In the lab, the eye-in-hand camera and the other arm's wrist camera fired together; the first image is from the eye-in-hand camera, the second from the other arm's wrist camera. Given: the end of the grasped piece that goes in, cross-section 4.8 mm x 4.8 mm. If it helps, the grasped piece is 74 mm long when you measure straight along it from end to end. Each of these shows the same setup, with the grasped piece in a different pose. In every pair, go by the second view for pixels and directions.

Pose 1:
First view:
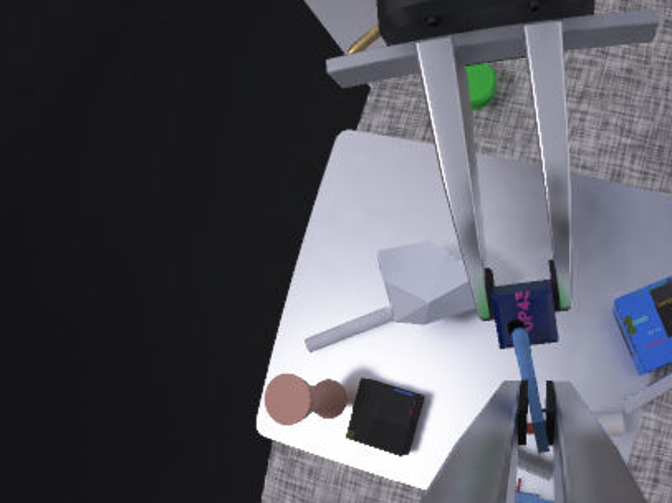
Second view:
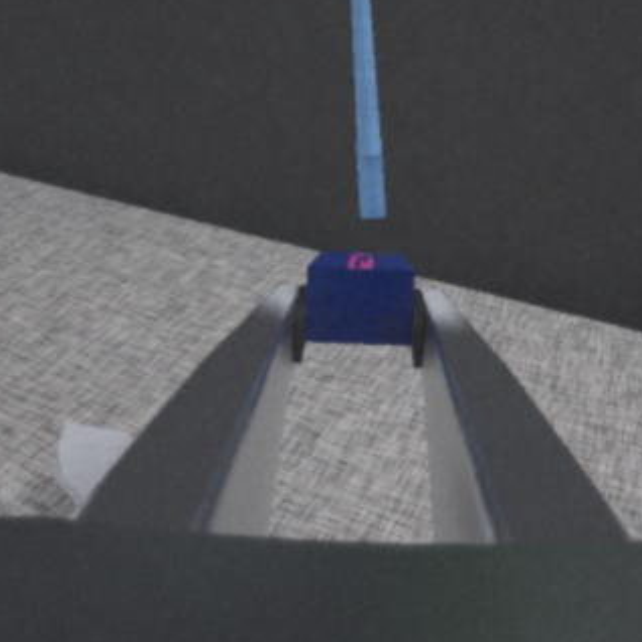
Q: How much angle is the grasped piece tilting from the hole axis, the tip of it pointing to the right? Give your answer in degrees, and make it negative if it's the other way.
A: 5
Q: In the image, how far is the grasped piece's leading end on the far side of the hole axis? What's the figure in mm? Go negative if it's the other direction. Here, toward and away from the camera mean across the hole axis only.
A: 0
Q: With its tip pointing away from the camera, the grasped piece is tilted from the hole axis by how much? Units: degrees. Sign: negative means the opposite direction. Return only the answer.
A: 0
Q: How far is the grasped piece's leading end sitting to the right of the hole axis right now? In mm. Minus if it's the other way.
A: -1

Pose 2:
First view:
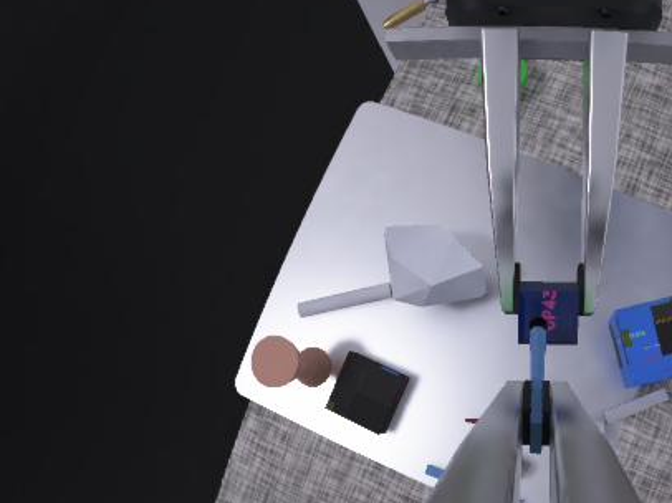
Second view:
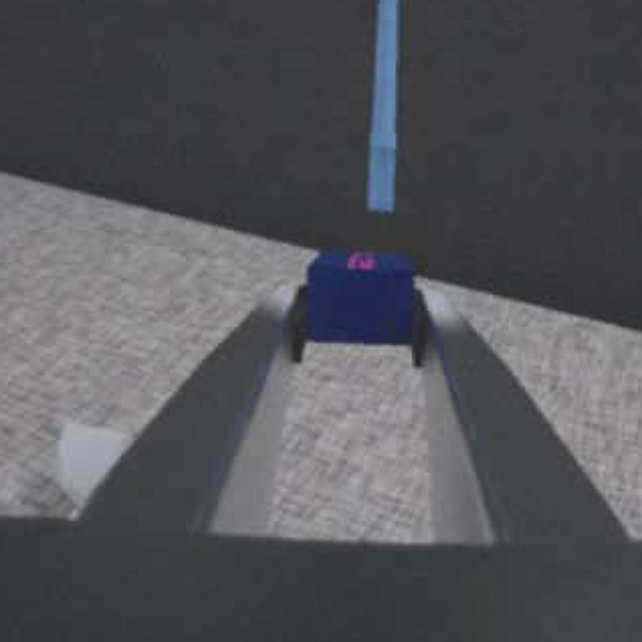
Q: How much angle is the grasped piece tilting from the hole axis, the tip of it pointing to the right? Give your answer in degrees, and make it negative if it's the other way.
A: 0
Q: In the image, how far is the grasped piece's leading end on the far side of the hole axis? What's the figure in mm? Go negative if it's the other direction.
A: 0
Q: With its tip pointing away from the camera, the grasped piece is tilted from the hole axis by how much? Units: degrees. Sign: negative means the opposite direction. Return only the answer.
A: 0
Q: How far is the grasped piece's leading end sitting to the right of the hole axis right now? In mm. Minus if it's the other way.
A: 0

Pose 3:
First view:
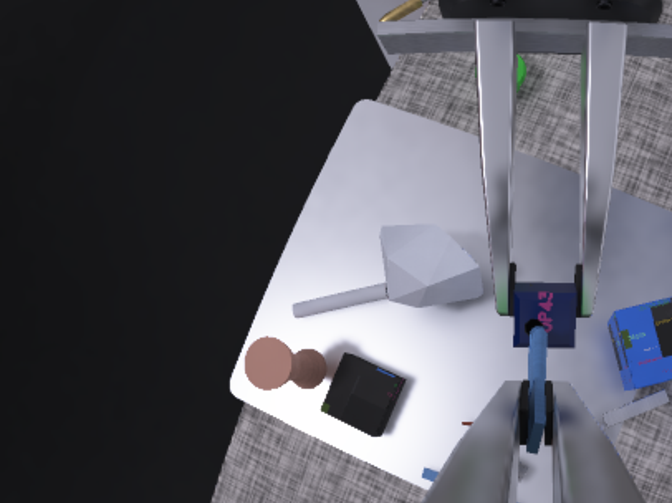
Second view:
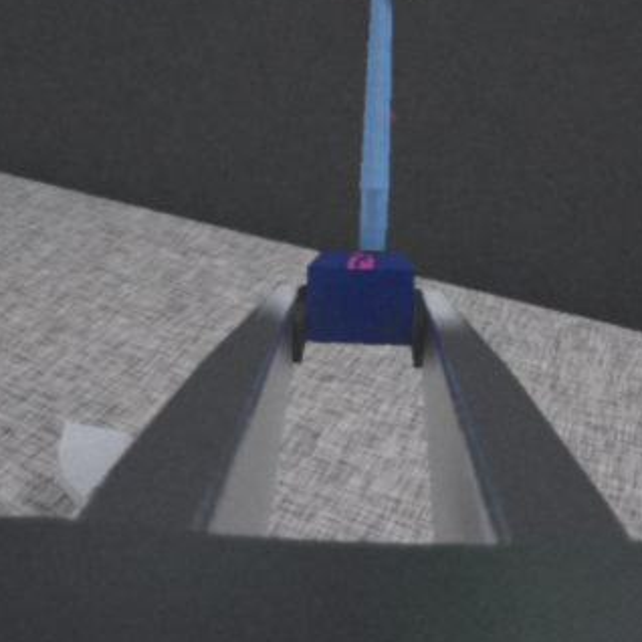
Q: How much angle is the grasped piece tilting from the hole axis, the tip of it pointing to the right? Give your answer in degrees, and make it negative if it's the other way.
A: 0
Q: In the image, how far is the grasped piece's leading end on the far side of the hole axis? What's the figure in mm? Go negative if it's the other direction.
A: 1
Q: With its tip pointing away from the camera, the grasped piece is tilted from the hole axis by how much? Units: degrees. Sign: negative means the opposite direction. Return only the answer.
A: 0
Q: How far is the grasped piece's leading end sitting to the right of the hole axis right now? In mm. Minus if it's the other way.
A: -1

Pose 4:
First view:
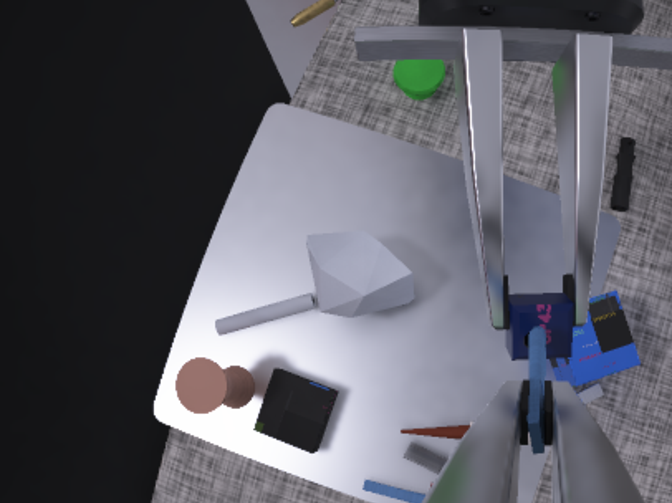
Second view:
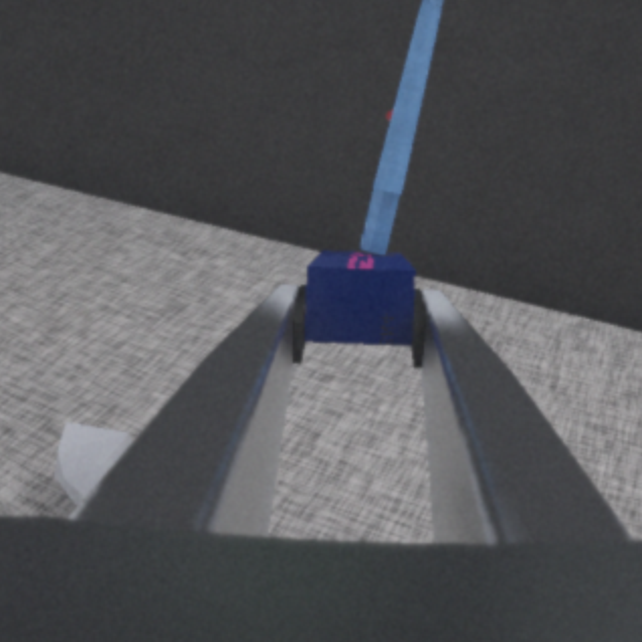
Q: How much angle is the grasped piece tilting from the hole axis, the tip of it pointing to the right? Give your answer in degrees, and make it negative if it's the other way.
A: -11
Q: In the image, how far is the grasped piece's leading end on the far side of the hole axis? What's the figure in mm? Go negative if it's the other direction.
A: -3
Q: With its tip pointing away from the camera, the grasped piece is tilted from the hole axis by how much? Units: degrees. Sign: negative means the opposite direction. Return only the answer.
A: 0
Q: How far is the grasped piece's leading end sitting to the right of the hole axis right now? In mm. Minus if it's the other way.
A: -1

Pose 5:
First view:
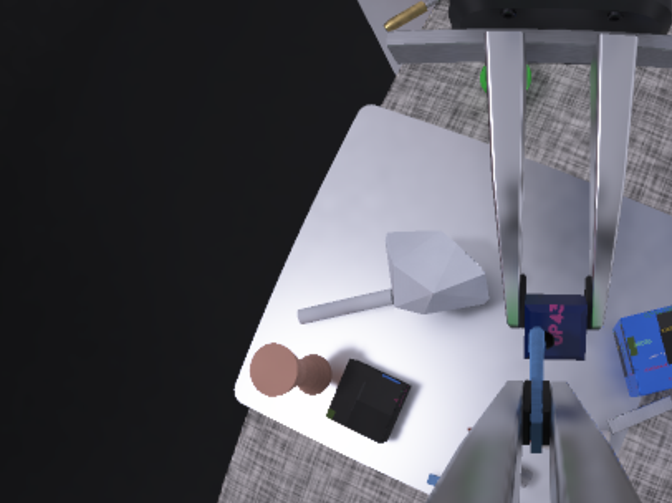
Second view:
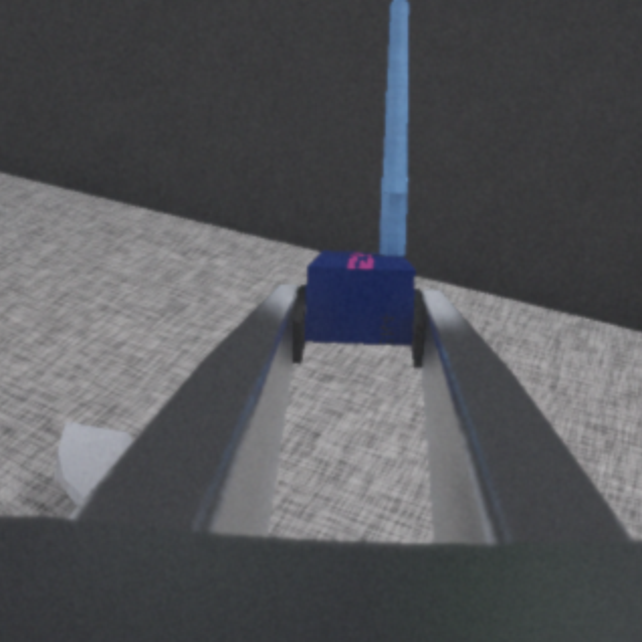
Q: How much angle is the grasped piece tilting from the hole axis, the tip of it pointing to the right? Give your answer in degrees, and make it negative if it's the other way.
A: 0
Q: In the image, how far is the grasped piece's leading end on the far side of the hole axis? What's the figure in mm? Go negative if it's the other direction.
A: -2
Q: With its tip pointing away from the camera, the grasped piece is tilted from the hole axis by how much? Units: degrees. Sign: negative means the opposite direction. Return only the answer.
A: 0
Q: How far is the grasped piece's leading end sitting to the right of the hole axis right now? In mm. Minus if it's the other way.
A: 3
